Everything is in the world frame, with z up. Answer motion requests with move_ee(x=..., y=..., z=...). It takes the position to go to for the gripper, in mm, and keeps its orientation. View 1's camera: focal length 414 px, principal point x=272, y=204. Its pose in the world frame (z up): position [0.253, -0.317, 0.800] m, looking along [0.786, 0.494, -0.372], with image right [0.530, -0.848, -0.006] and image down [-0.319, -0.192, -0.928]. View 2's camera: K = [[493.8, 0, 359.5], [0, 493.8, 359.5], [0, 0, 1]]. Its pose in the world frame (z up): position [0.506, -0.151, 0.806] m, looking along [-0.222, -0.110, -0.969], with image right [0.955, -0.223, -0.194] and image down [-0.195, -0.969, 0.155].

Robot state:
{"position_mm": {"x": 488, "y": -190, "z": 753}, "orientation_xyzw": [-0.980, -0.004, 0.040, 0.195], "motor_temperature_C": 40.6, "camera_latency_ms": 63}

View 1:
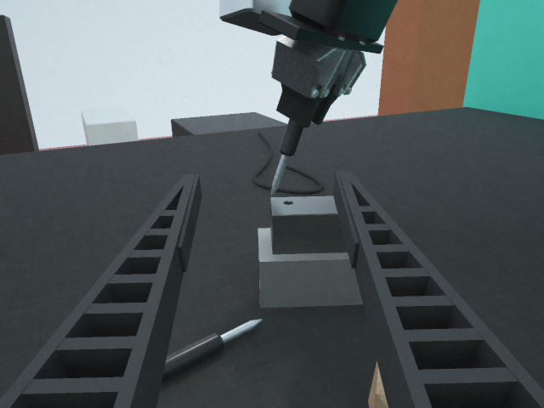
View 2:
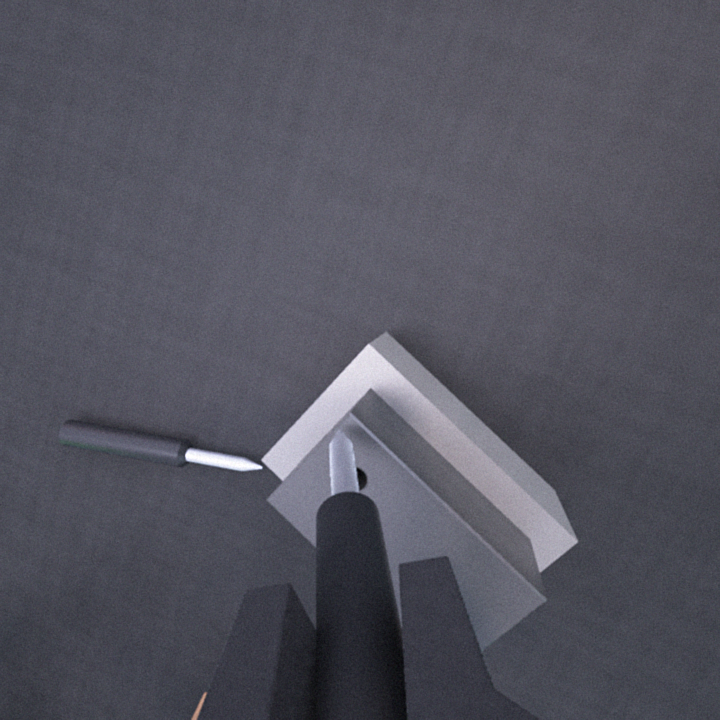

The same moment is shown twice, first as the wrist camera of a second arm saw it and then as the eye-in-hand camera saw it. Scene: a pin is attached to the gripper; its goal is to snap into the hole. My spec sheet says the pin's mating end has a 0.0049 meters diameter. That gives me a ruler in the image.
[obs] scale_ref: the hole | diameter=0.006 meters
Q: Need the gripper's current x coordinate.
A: 488 mm
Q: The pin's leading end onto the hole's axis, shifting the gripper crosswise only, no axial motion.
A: move_ee(x=488, y=-203, z=753)
